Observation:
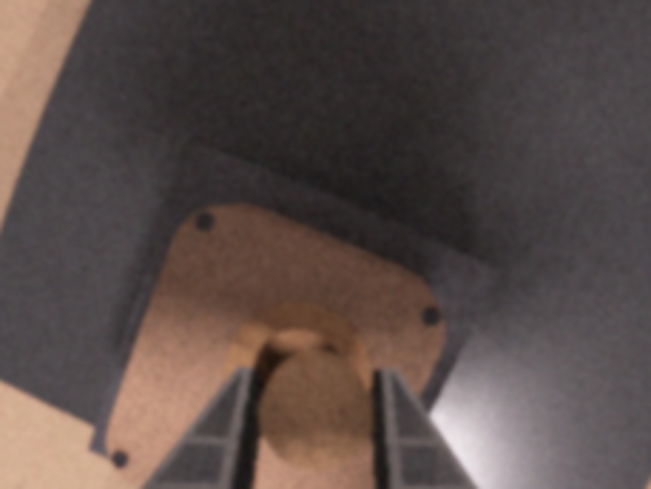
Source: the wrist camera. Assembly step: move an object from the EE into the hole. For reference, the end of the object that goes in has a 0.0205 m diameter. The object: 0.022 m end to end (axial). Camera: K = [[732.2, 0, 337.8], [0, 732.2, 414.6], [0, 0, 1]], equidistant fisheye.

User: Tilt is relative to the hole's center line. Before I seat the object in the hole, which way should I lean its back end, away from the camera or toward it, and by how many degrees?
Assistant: Away from the camera, by 3 degrees.
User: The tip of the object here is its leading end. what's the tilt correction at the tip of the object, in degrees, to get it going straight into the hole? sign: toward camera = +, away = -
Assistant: +3°
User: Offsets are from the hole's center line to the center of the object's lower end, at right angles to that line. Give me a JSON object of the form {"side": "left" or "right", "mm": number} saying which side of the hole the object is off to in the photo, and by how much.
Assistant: {"side": "right", "mm": 4.6}
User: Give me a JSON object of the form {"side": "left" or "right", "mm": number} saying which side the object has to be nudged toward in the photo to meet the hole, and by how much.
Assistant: {"side": "left", "mm": 4.6}
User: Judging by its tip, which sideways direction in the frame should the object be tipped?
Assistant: Right
